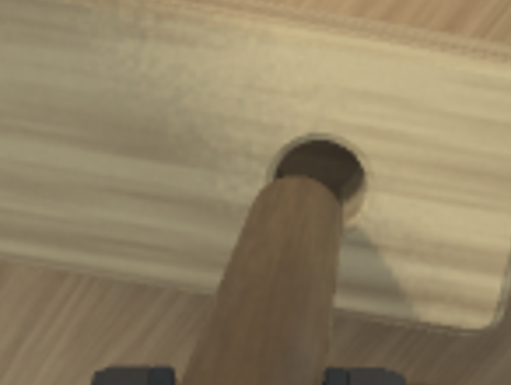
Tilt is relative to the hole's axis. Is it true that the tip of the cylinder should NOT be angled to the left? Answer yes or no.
no
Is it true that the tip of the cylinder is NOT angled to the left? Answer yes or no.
yes
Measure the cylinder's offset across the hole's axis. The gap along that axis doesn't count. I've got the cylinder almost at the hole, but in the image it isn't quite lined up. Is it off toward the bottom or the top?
bottom
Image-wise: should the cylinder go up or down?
Up
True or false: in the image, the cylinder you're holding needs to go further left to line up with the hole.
False
